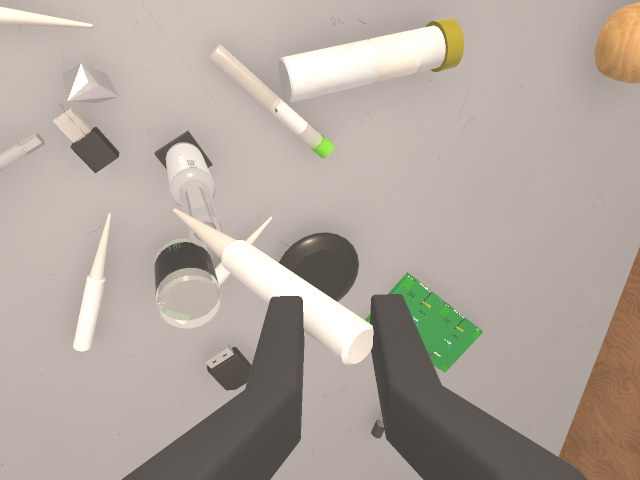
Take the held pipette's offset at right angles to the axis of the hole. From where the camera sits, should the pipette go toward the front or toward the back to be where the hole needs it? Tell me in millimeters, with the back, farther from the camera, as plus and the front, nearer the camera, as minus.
+12.3 mm

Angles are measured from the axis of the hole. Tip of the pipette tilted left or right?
Left

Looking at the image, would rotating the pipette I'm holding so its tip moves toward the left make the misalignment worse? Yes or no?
Yes

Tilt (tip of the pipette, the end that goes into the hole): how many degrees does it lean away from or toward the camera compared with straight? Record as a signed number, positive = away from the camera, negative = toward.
-2°

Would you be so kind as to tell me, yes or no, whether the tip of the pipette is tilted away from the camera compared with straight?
No

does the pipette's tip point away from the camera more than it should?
no

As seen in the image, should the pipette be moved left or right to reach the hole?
Right

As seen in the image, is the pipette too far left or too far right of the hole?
Too far left

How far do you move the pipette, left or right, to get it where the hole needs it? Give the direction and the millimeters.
9.8 mm right
